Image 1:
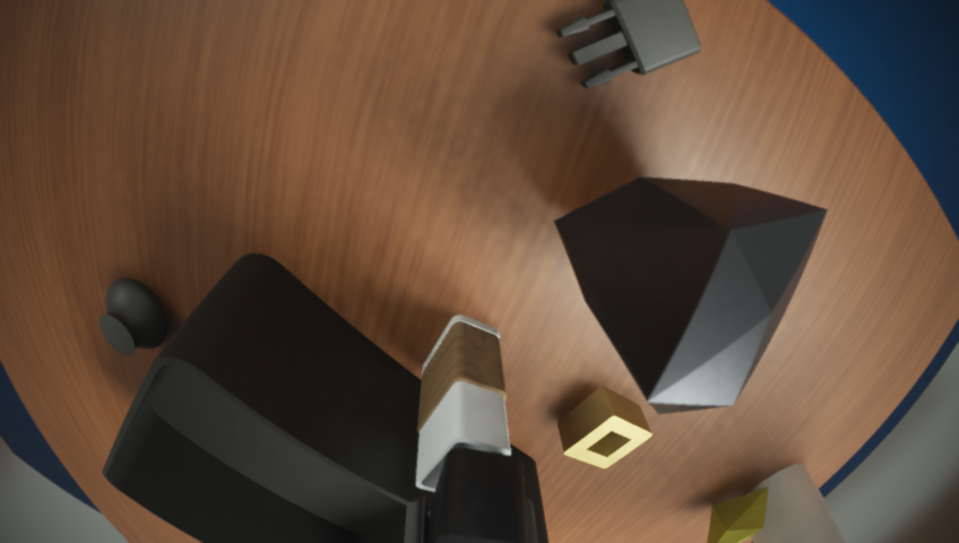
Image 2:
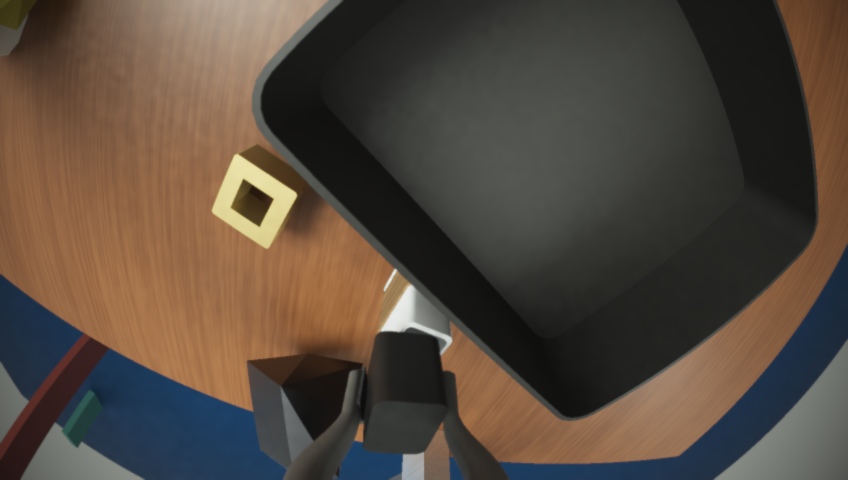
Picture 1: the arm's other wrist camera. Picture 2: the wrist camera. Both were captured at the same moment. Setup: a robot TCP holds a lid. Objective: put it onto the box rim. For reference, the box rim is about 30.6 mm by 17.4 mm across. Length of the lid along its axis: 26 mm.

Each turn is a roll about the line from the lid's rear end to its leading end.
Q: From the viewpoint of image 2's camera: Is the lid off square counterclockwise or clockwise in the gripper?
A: clockwise
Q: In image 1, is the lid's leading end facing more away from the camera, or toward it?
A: away
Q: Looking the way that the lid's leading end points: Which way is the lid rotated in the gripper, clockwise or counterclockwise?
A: clockwise
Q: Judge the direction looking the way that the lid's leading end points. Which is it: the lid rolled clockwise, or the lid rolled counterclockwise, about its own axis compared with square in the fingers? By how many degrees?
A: 13 degrees clockwise
